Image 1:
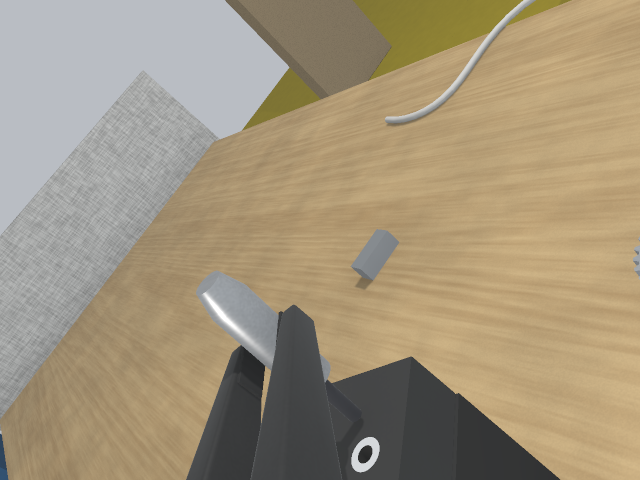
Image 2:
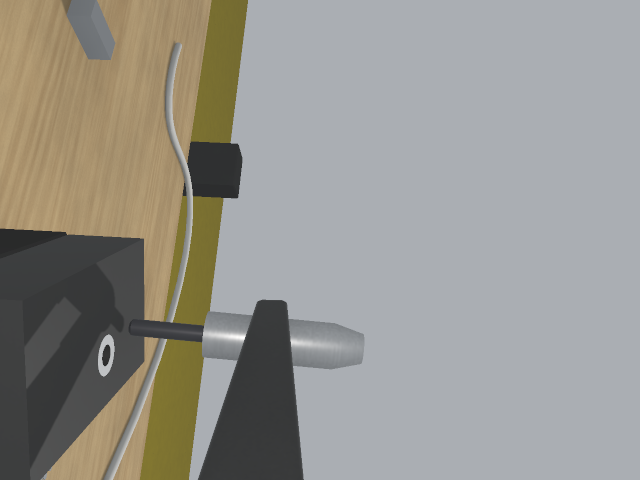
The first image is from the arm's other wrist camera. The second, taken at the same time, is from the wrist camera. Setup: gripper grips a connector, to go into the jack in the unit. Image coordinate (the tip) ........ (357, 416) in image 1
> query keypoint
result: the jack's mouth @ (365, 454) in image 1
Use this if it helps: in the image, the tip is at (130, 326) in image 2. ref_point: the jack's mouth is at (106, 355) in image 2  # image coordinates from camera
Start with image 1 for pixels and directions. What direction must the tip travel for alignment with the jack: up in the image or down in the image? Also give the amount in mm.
Down, 6.4 mm

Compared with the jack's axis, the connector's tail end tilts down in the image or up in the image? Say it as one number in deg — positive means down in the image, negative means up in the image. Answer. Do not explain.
-4

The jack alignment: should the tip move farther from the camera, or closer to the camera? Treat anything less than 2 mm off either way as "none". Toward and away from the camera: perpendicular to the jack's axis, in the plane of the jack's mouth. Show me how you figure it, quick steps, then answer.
Image 1: tip at (357, 416), jack at (365, 454)
Image 2: tip at (130, 326), jack at (106, 355)
Let g be the gap along the axis, d the offset away from image 1's camera, and s the offset downward in image 1
s ≈ -6.4 mm
In image 1 it looks 6.7 mm out along the axis: 0.76 g + 0.65 d + 0.02 s = 6.7
In image 2 it looks -6.9 mm across the axis (down is positive): -0.98 d - 0.22 s = -6.9
Solving: g = 1.7 mm, d = 8.5 mm
So: Closer

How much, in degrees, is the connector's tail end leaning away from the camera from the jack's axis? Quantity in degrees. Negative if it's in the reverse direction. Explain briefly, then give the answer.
If it were straight, the connector would be seen about 52° from end-on
It's seen about 52° from end-on
Its tail end leans 52 - 52 = 0°
So: 0
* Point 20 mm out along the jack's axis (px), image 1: (309, 415)
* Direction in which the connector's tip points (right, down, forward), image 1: [0.63, 0.66, 0.40]
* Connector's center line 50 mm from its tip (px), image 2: (340, 346)
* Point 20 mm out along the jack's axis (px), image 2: (195, 360)
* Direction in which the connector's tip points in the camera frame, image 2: [-0.99, -0.10, -0.02]
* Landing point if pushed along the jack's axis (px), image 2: (122, 326)
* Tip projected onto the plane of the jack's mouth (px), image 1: (361, 419)

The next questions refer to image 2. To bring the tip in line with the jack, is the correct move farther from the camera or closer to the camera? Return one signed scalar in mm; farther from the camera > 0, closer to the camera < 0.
-8.3

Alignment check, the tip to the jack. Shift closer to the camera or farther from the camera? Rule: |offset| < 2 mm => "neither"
Closer

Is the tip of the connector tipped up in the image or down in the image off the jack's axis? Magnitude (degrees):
Up, 2 deg

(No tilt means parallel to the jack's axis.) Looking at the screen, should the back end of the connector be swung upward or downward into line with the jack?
upward
